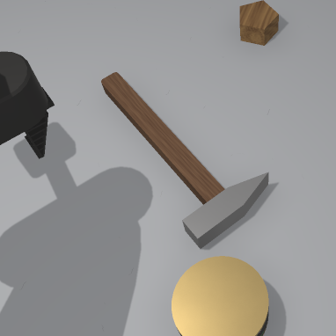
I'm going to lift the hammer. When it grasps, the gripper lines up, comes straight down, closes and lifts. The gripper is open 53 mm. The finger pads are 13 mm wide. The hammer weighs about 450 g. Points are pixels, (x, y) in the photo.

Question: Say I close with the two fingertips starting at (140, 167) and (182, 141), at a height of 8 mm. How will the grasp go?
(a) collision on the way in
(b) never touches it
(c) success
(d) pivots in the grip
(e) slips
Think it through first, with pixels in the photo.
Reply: Way in: clear.
The fingers overlap it by 11 mm from their tips.
Width at the pads: 24 mm
Once gripped, the pads press on it about 10° from head-on.
Weight: about 450 g
Center of mass: (215, 201), 85 mm horizontally from the middle of where it's gripped
That's more twist than the pads can resist.
Answer: d
